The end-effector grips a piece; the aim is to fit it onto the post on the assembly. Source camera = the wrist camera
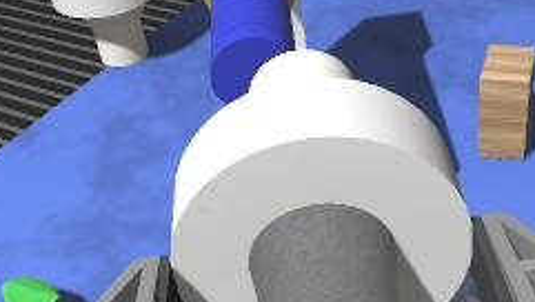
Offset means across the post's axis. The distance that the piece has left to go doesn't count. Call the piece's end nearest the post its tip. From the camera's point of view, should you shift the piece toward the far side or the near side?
The near side

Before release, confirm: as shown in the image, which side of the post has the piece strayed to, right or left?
Right
